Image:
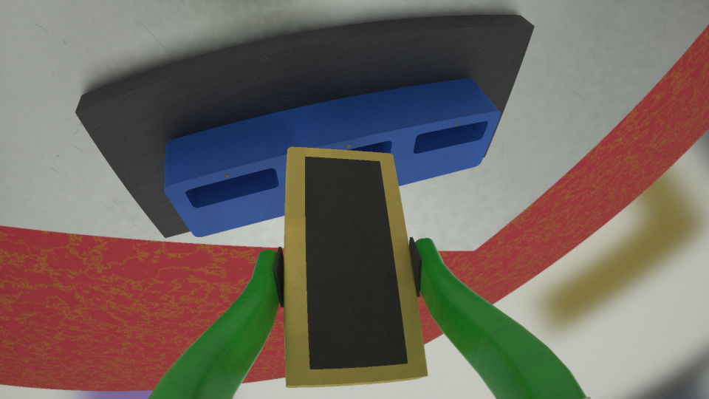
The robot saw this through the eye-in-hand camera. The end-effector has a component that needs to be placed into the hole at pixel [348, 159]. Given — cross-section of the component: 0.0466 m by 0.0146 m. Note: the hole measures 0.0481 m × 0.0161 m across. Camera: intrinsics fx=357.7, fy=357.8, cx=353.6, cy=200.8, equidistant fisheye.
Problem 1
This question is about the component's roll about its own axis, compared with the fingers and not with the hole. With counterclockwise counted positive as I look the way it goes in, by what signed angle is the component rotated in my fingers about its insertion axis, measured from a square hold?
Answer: -12.2°
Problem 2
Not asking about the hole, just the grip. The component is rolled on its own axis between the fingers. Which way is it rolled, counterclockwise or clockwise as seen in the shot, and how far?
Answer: Clockwise, 12.2°
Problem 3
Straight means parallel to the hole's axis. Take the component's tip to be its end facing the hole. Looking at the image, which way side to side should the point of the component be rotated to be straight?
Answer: Left
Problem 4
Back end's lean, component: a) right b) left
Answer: b
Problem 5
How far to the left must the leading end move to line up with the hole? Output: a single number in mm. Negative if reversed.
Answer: -4
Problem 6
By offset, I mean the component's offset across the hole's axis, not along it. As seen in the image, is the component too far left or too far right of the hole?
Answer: Too far left
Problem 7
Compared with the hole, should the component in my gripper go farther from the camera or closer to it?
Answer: It should go farther from the camera.
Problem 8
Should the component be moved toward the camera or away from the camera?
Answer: away from the camera
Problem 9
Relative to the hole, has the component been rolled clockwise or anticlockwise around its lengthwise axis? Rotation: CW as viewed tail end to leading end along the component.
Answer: clockwise
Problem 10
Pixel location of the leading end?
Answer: (339, 160)
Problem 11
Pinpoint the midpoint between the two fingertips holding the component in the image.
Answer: (346, 260)
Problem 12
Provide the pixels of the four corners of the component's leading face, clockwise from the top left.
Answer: (287, 146), (394, 153), (385, 173), (286, 167)
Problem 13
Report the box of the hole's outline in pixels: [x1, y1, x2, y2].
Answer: [302, 139, 392, 180]
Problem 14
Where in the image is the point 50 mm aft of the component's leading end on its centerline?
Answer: (347, 266)
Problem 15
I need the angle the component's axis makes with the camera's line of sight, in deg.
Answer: 51.2°
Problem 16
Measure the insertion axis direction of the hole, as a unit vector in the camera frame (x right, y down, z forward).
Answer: [-0.31, -0.78, 0.54]
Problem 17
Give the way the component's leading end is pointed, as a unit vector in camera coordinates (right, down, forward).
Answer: [-0.08, -0.84, 0.53]
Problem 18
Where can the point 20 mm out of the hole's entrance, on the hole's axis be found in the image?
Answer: (360, 189)
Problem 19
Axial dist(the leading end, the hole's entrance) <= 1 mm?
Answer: no
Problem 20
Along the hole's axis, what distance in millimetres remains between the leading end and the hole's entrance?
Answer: 18 mm
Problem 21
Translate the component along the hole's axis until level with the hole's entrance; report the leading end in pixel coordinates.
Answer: (329, 133)
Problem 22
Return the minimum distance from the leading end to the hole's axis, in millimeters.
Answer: 24 mm
